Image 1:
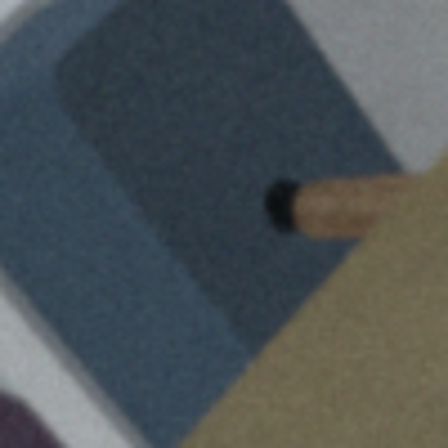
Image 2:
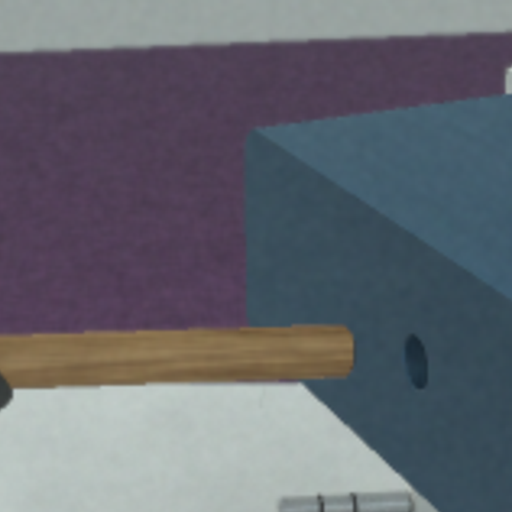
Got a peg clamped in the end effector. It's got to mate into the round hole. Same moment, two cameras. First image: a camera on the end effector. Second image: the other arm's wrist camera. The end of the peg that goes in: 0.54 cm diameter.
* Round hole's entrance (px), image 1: (288, 204)
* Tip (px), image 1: (317, 209)
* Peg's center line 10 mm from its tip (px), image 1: (375, 206)
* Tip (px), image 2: (345, 351)
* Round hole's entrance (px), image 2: (415, 362)
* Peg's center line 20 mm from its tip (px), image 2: (157, 357)
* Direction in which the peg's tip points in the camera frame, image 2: [0.98, -0.04, 0.18]
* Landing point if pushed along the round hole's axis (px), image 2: (417, 339)
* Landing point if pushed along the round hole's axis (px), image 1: (269, 218)

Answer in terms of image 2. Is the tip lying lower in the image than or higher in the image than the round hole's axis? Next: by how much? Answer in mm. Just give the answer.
Higher, 2 mm

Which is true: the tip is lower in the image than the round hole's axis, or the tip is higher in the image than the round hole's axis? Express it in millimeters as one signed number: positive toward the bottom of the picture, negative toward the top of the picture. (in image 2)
-2

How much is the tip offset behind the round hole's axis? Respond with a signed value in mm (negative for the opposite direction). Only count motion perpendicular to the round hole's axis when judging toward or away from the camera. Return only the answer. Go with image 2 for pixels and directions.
-2

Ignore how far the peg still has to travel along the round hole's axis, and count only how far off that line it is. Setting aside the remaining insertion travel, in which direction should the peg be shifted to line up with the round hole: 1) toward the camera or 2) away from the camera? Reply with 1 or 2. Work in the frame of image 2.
2

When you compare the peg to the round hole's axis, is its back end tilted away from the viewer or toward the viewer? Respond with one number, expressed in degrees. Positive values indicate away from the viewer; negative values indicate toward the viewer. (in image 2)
-2.8

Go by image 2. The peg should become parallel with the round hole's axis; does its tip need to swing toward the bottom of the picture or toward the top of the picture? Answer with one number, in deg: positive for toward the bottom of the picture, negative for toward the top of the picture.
-6.4

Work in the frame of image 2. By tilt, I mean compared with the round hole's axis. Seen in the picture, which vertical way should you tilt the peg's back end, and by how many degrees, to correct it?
Down, 6.4°

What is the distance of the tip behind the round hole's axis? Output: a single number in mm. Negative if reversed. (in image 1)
-3

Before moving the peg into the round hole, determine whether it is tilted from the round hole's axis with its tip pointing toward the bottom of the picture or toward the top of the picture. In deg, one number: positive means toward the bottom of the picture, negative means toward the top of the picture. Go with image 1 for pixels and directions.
-3.7

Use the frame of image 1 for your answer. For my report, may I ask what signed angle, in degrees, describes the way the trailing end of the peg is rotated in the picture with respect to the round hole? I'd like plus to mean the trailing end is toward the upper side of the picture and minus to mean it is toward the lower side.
-3.7°
